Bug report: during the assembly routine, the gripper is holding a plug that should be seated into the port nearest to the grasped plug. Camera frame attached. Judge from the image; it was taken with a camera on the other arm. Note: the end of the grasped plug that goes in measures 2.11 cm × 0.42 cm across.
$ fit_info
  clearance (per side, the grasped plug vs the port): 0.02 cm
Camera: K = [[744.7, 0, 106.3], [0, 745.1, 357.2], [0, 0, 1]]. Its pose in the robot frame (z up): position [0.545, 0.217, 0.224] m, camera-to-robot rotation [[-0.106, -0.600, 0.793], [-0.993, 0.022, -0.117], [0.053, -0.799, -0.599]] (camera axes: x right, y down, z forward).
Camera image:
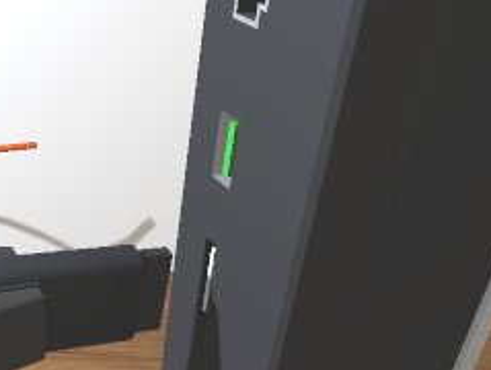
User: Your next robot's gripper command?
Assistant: Tilt the plug's rear end 3° toward the bottom of the picture, pivoting on its tip. Shift the plug 2.7 mm nearer to the camera. Then push it straight in.
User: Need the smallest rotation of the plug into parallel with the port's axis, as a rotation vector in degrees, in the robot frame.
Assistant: [-3, -1, 1]
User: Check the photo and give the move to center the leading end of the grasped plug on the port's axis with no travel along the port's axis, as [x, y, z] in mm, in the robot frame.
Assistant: [-2.0, -0.6, 1.6]
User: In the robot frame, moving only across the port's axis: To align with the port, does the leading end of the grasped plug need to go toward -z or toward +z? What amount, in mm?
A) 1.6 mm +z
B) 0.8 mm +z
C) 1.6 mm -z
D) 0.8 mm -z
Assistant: A
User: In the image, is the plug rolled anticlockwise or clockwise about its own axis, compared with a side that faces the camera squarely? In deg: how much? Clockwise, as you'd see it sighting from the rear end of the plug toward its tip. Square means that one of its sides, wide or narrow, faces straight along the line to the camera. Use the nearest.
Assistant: 33° clockwise
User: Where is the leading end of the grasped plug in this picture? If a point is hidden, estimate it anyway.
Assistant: [162, 289]
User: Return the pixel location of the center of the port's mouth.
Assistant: [205, 280]
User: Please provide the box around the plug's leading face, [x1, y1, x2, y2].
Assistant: [153, 247, 172, 329]
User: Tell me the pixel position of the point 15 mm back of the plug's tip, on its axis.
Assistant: [104, 296]
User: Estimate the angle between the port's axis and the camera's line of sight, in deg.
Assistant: 62
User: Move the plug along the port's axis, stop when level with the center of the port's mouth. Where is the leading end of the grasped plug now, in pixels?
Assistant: [200, 282]
